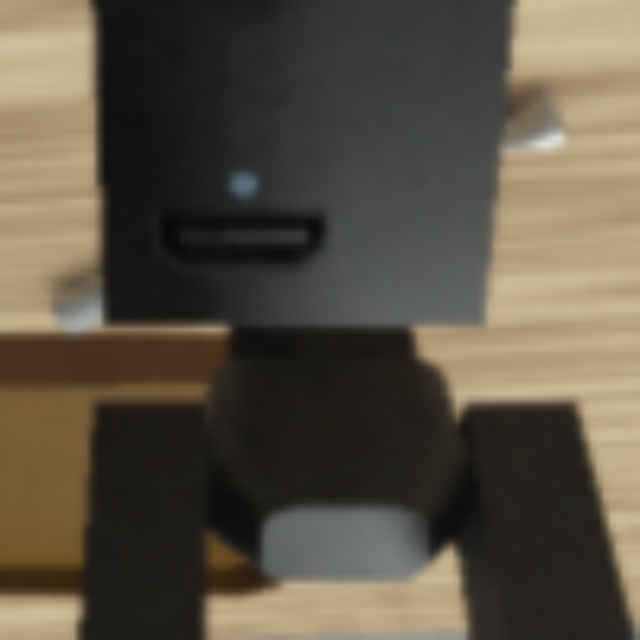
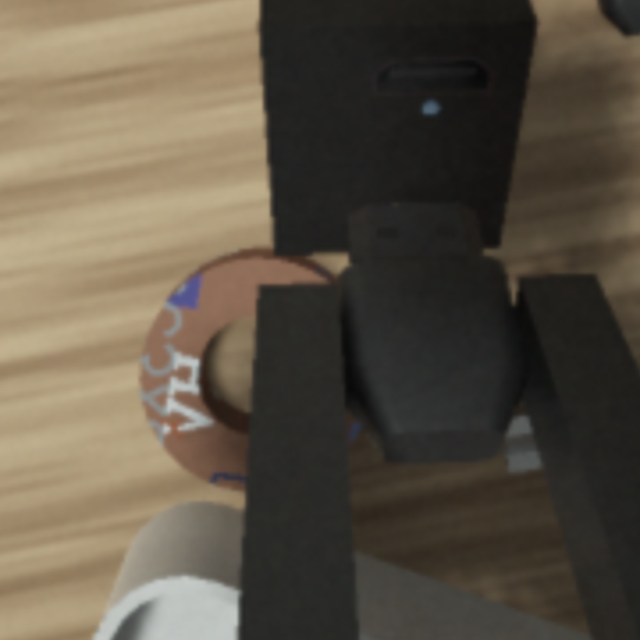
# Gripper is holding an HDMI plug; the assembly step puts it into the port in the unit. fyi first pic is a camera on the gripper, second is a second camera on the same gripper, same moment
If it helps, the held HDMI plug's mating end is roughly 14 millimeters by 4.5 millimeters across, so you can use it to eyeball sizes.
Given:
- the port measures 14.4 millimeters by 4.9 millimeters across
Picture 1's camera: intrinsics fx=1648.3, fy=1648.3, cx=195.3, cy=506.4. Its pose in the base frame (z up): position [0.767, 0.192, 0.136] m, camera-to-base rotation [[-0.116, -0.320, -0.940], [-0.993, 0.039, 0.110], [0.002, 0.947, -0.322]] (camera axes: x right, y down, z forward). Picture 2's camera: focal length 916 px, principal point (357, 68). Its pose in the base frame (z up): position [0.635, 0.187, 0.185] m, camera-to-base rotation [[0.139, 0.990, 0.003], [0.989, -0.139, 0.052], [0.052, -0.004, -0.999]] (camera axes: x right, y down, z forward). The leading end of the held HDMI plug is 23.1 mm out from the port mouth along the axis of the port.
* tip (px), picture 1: (318, 353)
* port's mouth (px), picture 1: (242, 240)
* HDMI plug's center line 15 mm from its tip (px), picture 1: (332, 452)
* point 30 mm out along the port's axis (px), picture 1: (252, 403)
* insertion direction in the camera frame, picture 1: [0.00, -0.53, 0.85]
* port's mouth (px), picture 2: (433, 76)
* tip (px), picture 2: (411, 215)
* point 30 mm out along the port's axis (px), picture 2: (468, 260)
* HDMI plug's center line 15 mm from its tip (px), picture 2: (427, 332)
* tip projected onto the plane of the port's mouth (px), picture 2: (393, 80)
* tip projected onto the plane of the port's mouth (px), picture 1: (301, 234)
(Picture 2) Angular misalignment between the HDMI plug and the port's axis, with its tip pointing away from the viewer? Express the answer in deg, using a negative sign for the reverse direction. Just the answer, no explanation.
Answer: 0
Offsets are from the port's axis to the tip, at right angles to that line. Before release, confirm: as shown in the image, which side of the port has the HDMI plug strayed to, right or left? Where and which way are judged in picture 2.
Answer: Left
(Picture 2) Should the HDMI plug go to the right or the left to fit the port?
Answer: It should go to the right.
